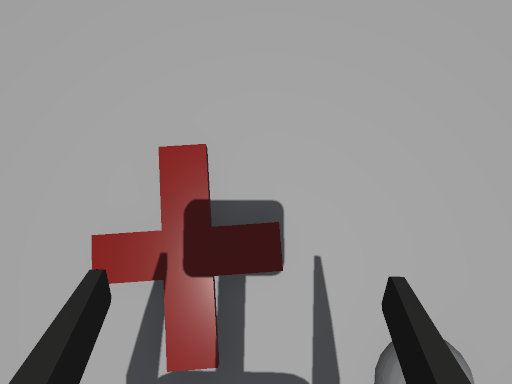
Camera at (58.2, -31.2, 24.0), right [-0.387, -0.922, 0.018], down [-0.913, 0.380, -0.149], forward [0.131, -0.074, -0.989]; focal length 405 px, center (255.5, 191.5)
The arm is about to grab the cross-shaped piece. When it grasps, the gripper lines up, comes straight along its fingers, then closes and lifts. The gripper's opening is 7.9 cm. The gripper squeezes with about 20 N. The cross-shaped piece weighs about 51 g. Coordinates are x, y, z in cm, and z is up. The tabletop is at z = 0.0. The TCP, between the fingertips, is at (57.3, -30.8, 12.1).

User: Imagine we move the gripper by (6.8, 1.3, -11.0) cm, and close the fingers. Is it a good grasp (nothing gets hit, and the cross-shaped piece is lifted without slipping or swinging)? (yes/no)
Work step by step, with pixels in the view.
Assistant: Open fingertips: (113, 165) and (251, 169)
Their height above the table: 1.1 cm
Way in: clear.
The fingers overlap it by 0.4 cm from their tips.
Width at the pads: 2.7 cm
Once gripped, the pads press on it about 10° from head-on.
Weight: about 51 g
Center of mass: (188, 253)
The pads can hold that.
Answer: yes

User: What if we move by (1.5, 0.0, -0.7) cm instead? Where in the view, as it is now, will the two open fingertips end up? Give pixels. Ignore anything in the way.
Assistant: (100, 235) and (356, 242)

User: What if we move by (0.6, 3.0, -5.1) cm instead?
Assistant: (77, 288) and (272, 293)
